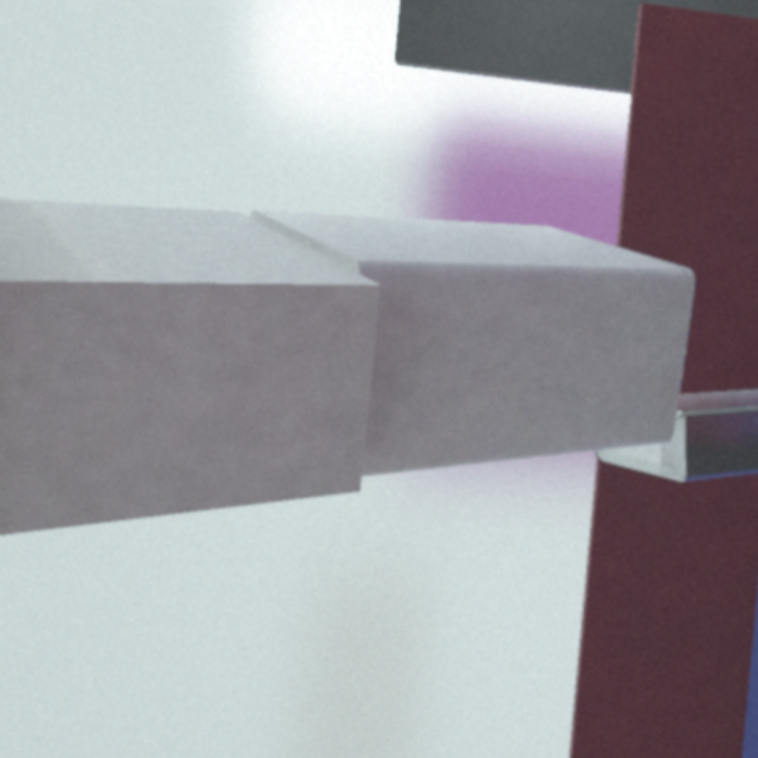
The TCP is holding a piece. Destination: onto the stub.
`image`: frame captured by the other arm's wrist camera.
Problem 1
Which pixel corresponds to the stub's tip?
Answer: (626, 438)
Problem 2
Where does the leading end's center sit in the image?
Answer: (604, 325)
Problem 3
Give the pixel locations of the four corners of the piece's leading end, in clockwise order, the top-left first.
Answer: (545, 224), (700, 271), (675, 446), (528, 368)
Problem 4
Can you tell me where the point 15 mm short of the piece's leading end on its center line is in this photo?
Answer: (361, 329)
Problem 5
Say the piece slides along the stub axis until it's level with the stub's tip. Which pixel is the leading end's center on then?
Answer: (651, 324)
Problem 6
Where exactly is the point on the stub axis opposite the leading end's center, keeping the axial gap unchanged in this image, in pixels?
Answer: (580, 442)
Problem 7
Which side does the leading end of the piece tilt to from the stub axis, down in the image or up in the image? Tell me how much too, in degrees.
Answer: 1° up
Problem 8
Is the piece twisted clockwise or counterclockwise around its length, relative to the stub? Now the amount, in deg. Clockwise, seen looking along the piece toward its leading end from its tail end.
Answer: 13° clockwise
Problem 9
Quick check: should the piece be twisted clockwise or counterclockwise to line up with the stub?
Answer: counterclockwise
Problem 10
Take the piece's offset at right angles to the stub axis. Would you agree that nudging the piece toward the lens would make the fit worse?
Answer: Yes
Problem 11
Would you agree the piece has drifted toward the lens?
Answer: Yes
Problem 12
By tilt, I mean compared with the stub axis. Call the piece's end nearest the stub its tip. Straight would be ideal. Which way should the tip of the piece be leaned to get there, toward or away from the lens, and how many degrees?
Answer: Toward the lens, 6°
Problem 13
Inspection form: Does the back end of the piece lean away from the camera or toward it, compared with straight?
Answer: The back end leans 6° toward the camera.
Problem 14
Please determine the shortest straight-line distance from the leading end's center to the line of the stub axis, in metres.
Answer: 0.0079
